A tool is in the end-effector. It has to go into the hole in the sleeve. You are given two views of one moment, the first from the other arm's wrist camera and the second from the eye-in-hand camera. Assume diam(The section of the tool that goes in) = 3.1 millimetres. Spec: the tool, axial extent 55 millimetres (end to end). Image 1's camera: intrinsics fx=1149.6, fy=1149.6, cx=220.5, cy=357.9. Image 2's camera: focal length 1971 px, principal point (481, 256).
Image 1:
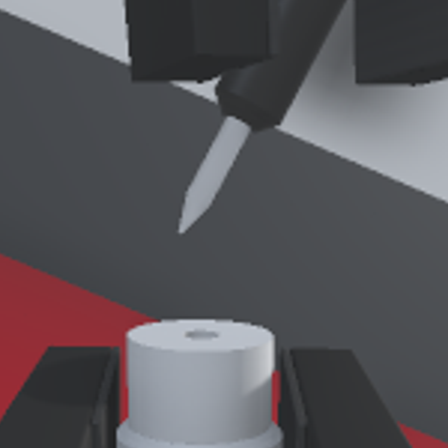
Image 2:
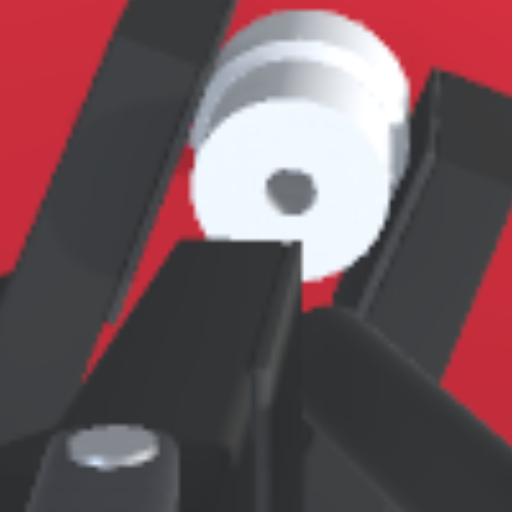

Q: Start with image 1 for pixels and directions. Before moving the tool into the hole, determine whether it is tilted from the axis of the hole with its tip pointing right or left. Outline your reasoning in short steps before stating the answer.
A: Tip at (179, 233)
20 mm back along its center line: (259, 84)
If it were straight, that would be at (181, 59)
The difference has a component of 79.7 px right
At about 8.59 px/mm, that's 79.7 / 8.59 = 9.3 mm
Its back end leans asin(9.3 / 20) = 28° that way, so its tip points left
Answer: left
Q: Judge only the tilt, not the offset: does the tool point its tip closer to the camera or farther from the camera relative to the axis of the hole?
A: closer
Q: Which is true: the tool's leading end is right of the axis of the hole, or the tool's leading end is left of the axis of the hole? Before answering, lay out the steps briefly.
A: Tip at (179, 233), hole at (200, 334)
Gap along the axis ≈ 13.1 mm
Pushed straight in, it lands at (179, 341)
Its miss has a component of 21.2 px left
Scale that way ≈ 8.13 px/mm
Offset = 21.2 / 8.13 = 2.6 mm
Answer: left
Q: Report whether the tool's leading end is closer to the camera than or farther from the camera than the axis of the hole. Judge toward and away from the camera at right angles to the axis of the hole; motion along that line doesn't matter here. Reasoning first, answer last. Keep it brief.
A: Image 1: tip at (179, 233), hole at (200, 334)
Image 2: tip at (235, 277), hole at (290, 192)
Let g be the gap along the axis, d the offset away from image 1's camera, and s the offset to the right in image 1
s ≈ -2.6 mm
In image 1 it looks 12.0 mm out along the axis: 0.98 g + 0.22 d = 12.0
In image 2 it looks 8.2 mm out along the axis: 0.39 g - 0.91 d + 0.15 s = 8.2
Solving: g = 13.1 mm, d = -3.8 mm
Answer: closer
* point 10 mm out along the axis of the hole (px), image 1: (201, 255)
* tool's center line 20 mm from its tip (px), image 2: (338, 372)
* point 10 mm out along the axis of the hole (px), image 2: (281, 235)
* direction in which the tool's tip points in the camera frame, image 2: [-0.50, -0.37, 0.78]
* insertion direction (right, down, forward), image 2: [-0.01, -0.41, 0.91]
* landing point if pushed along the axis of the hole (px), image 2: (250, 218)
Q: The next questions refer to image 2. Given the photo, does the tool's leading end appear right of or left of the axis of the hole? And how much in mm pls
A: 3.1 mm left
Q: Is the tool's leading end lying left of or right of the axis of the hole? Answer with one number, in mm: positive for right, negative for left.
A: -3.1
